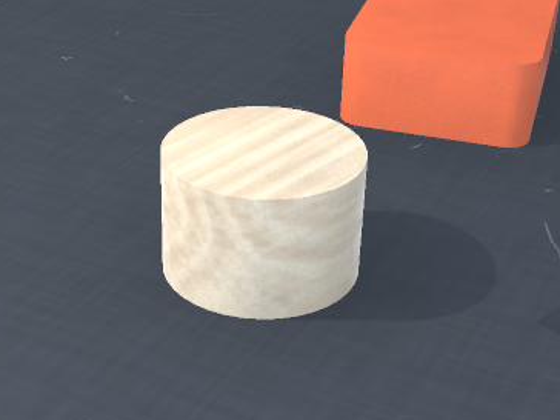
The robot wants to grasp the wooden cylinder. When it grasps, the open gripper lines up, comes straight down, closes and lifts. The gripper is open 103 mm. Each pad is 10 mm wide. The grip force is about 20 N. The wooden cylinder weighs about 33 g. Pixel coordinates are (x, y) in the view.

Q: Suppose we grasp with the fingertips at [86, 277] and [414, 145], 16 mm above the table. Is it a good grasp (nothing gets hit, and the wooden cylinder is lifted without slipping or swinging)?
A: Yes
